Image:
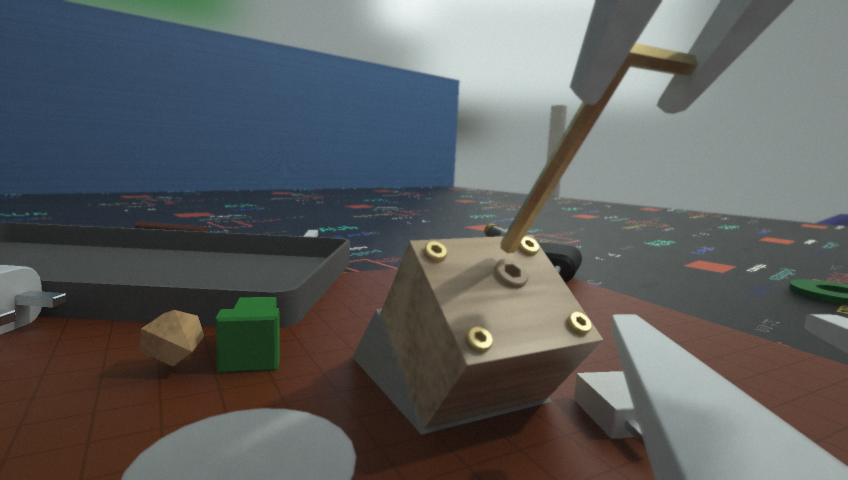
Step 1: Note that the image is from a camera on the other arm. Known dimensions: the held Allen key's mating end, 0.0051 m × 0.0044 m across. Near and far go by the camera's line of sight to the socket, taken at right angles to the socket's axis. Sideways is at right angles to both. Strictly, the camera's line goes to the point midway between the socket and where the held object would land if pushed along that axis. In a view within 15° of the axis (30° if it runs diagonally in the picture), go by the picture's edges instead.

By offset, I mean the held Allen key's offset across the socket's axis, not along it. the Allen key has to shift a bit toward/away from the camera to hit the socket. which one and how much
toward, 3.7 mm
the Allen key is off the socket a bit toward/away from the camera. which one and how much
away, 3.7 mm
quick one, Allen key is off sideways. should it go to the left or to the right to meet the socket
to the right
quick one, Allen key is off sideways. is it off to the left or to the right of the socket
to the left
